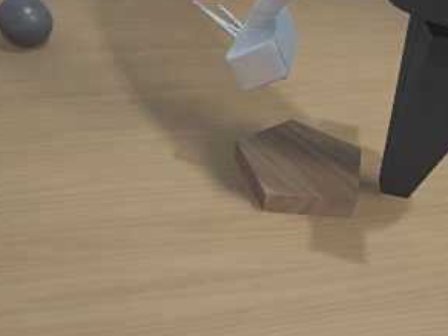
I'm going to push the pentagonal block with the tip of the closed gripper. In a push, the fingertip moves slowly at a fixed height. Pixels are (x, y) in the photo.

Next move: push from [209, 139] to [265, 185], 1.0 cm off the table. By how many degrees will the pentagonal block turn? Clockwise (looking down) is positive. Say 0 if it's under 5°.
-33
